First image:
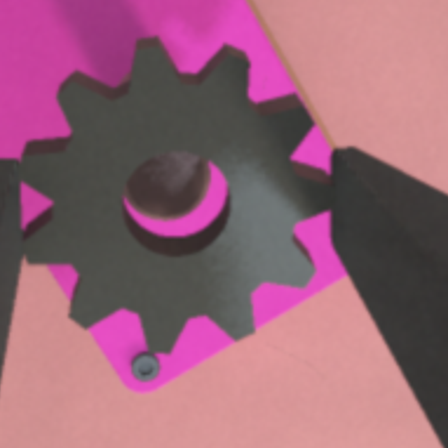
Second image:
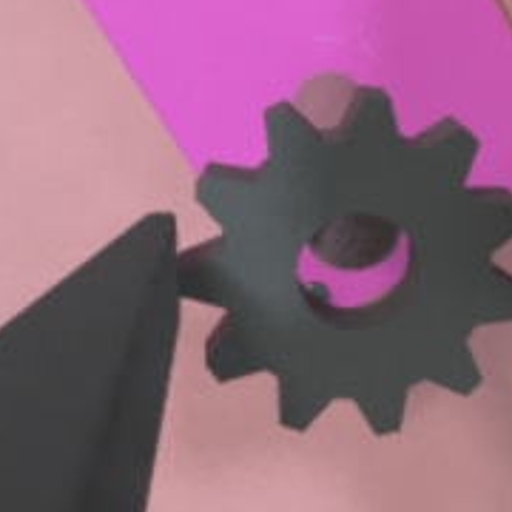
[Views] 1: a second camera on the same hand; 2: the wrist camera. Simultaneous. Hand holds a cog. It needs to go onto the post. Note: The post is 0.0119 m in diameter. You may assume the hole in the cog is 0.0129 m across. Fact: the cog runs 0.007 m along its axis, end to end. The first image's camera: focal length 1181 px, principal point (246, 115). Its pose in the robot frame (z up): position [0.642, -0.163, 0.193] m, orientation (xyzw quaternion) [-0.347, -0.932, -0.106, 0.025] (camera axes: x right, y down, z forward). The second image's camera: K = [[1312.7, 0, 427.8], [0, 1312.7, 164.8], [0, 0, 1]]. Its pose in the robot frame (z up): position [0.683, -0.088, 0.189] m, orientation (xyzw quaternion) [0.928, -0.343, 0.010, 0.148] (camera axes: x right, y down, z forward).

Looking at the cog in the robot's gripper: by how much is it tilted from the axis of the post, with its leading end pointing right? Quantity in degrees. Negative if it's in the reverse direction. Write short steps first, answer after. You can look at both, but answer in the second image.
Leading end at (351, 252)
10 mm back along its center line: (360, 279)
If it were straight, that would be at (357, 284)
The difference has a component of 4.2 px right
At about 9.65 px/mm, that's 4.2 / 9.65 = 0.4 mm
Its rear end leans asin(0.4 / 10) = 2° that way, so its leading end points left
Final answer: -2

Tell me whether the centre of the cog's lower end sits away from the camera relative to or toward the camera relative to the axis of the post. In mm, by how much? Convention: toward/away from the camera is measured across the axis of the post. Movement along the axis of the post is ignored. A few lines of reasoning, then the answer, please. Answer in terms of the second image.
The second image: leading end at (351, 252), post at (353, 226)
The first image: leading end at (174, 186), post at (165, 178)
Let g be the gap along the axis, d the offset away from the second image's camera, and s the offset to the right in the second image
s ≈ -0.8 mm
In the second image it looks 2.8 mm out along the axis: 0.32 g + 0.95 d + 0.01 s = 2.8
In the first image it looks 1.3 mm out along the axis: 0.24 g - 0.97 d - 0.02 s = 1.3
Solving: g = 7.3 mm, d = 0.5 mm
Final answer: 0.5 mm away

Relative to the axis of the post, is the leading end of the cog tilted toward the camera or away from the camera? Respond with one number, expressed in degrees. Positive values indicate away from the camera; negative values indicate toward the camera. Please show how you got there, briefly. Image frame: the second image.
Leading end at (351, 252)
10 mm back along its center line: (360, 279)
If it were straight, that would be at (357, 284)
The difference has a component of 3.8 px toward the camera
At about 9.01 px/mm, that's 3.8 / 9.01 = 0.4 mm
Its rear end leans asin(0.4 / 10) = 2° that way, so its leading end points away from the camera
Final answer: 2

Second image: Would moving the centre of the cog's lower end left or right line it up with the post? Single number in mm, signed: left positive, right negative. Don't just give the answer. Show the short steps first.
Leading end at (351, 252), post at (353, 226)
Gap along the axis ≈ 7.3 mm
Pushed straight on, it lands at (347, 231)
Its miss has a component of 7.3 px left
Scale that way ≈ 8.61 px/mm
Offset = 7.3 / 8.61 = 0.8 mm
Final answer: -0.8
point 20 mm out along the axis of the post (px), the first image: (175, 219)
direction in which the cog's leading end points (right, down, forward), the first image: [-0.08, -0.23, 0.97]
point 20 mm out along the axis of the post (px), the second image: (366, 287)
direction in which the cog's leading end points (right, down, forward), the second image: [-0.15, -0.22, 0.96]
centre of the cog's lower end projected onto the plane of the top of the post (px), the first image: (171, 173)

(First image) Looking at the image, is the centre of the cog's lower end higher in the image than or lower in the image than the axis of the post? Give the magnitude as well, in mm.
0.7 mm higher

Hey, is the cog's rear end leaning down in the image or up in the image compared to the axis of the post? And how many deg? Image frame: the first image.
3° down

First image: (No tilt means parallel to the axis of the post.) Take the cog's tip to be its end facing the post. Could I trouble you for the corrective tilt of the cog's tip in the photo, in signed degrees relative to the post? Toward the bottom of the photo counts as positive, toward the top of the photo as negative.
+3°
